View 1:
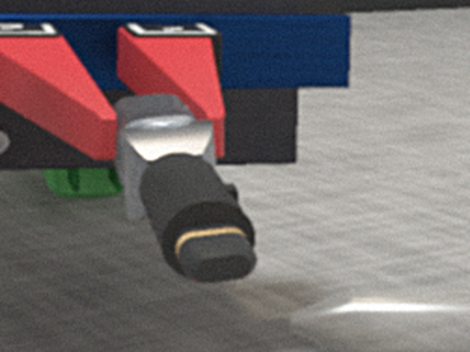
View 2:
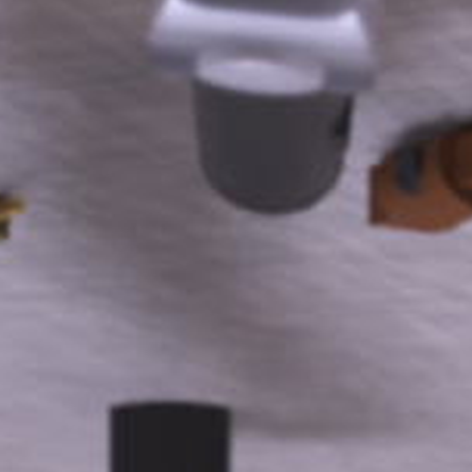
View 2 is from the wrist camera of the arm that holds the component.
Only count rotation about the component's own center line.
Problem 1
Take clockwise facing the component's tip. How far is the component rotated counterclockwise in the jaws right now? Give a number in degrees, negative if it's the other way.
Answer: 5.6

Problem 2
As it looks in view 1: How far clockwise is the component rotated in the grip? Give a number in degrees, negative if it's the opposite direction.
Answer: -5.6

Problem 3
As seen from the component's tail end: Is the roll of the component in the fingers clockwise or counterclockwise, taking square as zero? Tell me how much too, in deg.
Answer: clockwise, 5.6°

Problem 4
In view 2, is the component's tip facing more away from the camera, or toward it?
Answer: away

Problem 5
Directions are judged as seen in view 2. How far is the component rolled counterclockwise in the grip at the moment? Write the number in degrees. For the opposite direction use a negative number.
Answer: -5.6
